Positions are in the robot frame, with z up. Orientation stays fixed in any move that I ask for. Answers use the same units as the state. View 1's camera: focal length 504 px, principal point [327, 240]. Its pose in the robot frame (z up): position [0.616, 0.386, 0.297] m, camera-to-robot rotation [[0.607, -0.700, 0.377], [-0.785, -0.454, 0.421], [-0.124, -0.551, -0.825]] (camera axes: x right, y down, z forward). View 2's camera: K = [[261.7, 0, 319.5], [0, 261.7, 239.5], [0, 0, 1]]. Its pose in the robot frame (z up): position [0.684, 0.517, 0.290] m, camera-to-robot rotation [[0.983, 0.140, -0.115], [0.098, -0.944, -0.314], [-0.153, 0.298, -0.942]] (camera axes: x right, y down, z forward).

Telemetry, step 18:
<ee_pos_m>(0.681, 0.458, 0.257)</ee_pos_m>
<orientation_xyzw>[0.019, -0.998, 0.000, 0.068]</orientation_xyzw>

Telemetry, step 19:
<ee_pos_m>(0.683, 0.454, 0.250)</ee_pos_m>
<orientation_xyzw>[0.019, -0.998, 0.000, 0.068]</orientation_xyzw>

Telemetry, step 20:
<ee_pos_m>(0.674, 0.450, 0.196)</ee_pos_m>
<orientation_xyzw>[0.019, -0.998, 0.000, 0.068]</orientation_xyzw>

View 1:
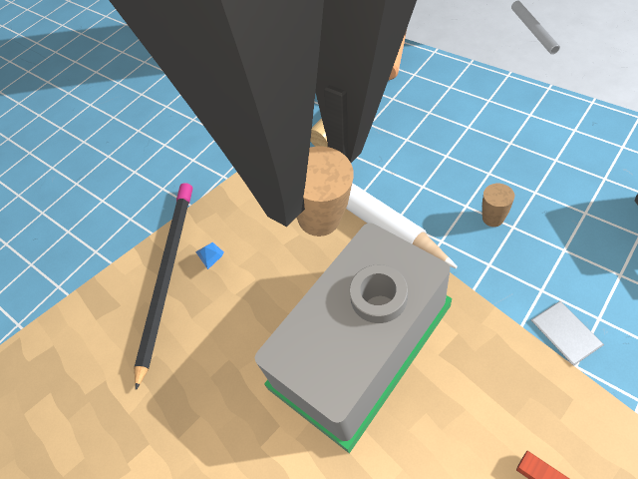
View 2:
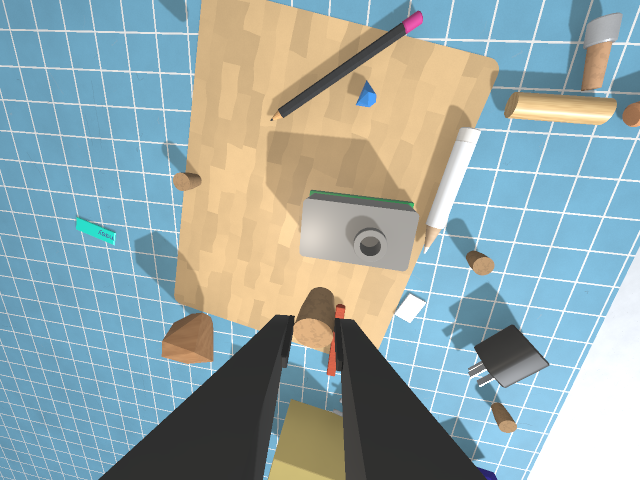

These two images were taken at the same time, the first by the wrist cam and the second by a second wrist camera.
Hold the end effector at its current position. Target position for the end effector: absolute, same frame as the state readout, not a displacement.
(0.674, 0.450, 0.196)
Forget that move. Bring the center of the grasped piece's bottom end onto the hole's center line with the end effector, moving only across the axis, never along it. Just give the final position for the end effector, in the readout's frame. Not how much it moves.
(0.699, 0.451, 0.196)
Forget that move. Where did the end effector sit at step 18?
(0.681, 0.458, 0.257)
